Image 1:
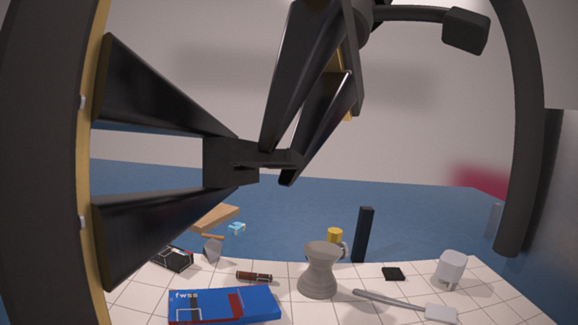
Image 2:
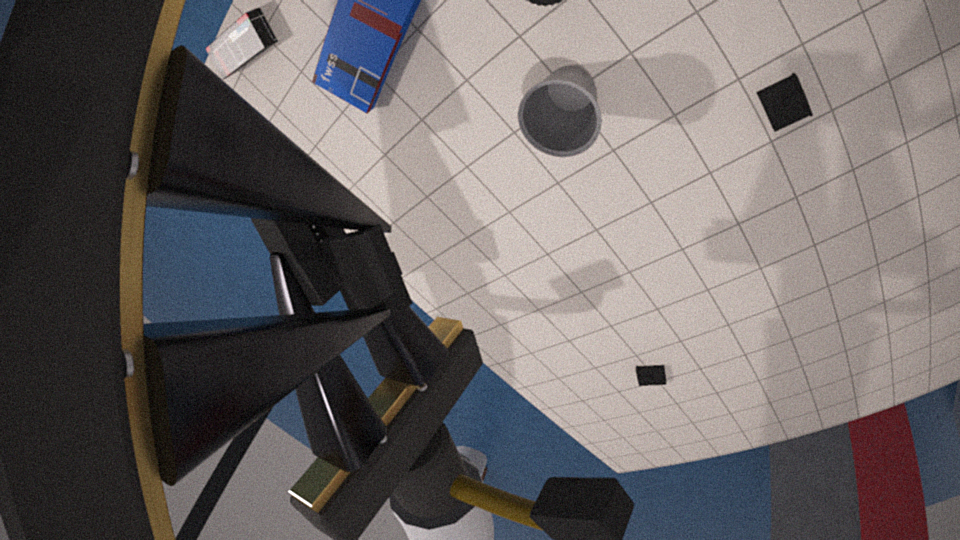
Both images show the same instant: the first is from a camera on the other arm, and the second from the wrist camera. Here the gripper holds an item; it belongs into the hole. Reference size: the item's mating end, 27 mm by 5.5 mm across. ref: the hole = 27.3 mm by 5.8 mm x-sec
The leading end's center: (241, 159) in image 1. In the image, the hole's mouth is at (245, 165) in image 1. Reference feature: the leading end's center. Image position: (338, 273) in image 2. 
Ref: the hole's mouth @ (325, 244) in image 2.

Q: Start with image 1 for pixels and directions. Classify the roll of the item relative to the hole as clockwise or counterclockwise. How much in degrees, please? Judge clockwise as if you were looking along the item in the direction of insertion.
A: Clockwise, 6.5°

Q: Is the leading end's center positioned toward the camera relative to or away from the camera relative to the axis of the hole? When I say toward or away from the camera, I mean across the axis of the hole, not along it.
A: Toward

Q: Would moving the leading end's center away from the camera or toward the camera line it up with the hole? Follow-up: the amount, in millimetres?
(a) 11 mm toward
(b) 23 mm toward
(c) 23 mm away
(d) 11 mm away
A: d

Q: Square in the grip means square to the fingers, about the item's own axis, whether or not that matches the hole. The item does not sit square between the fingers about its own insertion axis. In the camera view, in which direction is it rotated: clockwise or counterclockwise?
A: Counterclockwise

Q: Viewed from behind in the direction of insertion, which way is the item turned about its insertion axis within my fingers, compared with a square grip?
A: Anticlockwise
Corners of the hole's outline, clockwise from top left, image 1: (234, 159), (255, 159), (255, 170), (234, 171)
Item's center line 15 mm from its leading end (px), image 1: (270, 159)
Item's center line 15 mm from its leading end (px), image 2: (364, 271)
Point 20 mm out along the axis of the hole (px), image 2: (359, 238)
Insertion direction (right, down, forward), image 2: [-0.81, 0.05, 0.59]
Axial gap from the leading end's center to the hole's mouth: 3 mm
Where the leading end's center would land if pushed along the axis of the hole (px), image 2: (334, 274)
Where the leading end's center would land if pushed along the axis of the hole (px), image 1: (236, 159)
